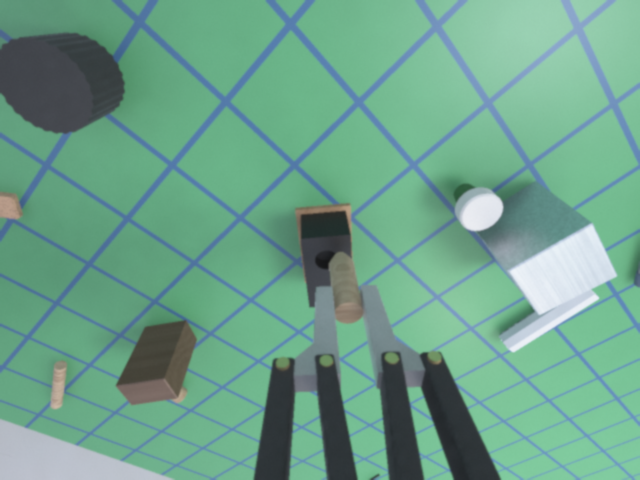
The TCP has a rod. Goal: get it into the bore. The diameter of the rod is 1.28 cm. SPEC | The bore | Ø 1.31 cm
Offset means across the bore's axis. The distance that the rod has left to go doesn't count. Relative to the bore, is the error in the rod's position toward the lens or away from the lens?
Toward the lens

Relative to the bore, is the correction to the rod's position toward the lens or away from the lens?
Away from the lens

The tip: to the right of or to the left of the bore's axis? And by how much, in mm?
7.6 mm right

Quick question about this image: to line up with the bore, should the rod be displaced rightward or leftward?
It should be displaced leftward.
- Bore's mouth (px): [326, 260]
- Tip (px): [340, 256]
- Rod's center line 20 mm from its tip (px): [343, 280]
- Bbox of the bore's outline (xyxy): [314, 250, 338, 269]
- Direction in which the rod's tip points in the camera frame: [-0.04, -0.55, 0.83]
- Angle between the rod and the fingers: 0°
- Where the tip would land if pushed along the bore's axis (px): [339, 251]
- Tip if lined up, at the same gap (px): [327, 264]
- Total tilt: 0°
